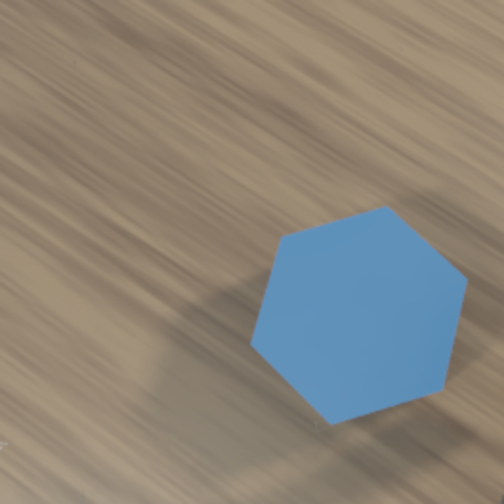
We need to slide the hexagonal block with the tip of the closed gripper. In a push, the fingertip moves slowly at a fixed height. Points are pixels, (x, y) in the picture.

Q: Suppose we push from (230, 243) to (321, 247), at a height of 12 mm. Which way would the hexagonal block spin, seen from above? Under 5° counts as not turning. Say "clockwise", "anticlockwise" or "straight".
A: clockwise
